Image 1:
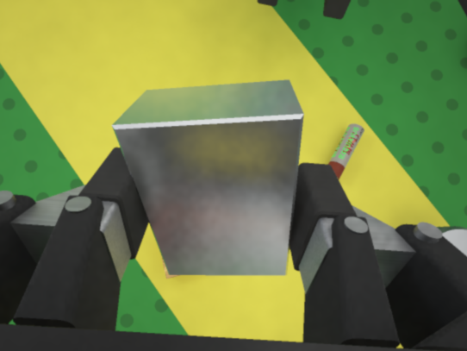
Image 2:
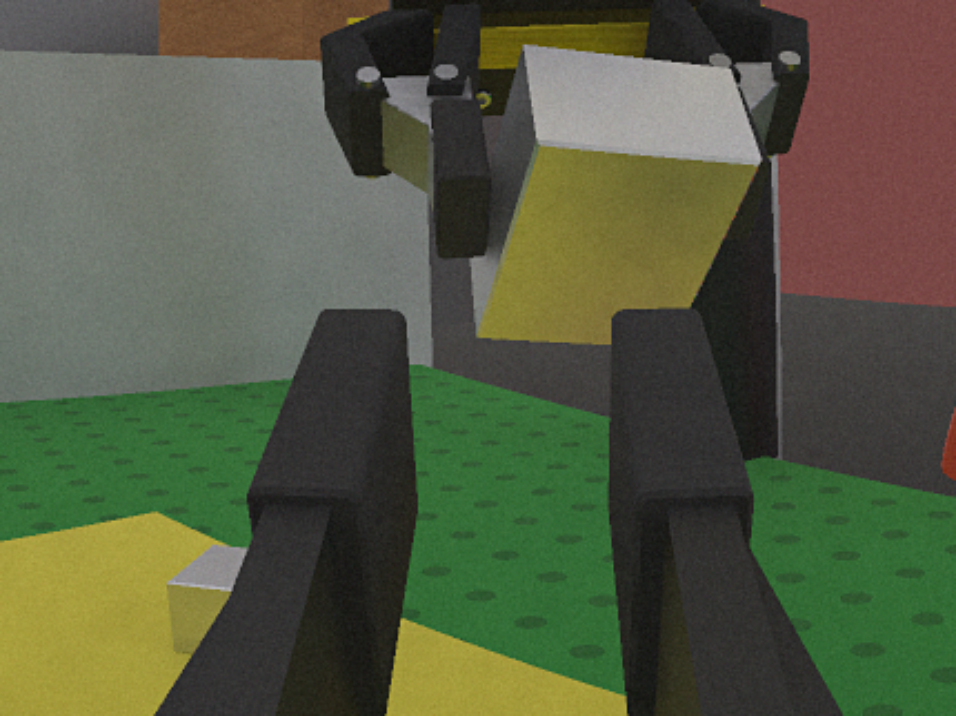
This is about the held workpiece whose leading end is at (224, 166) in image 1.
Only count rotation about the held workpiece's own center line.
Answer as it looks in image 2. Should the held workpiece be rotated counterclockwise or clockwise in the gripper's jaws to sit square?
Counterclockwise
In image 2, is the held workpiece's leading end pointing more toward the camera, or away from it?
Toward
